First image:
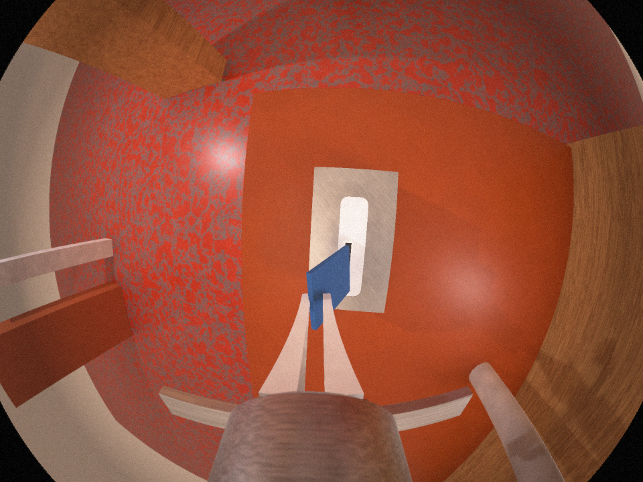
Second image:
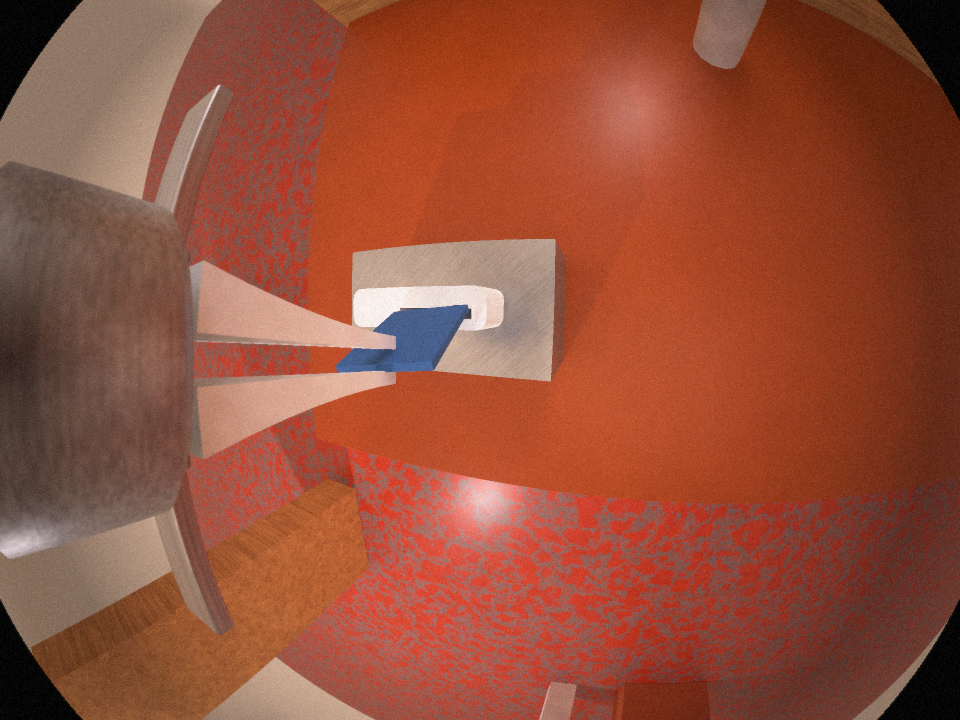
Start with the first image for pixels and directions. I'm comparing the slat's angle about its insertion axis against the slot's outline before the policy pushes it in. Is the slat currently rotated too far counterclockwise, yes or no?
Yes.
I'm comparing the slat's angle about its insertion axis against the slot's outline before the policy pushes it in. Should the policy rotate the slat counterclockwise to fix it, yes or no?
No.
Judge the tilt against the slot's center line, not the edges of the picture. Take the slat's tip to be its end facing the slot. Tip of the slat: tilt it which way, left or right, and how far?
19.7° to the left
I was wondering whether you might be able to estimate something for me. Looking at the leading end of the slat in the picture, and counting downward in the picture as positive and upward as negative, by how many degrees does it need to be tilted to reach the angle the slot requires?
+7.6°
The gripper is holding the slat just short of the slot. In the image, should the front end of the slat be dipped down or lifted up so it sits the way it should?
down
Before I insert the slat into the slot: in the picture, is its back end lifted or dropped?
Dropped
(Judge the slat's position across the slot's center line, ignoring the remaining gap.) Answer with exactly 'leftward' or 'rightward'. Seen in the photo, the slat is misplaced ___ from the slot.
rightward
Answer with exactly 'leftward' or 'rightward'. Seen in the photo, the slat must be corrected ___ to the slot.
leftward
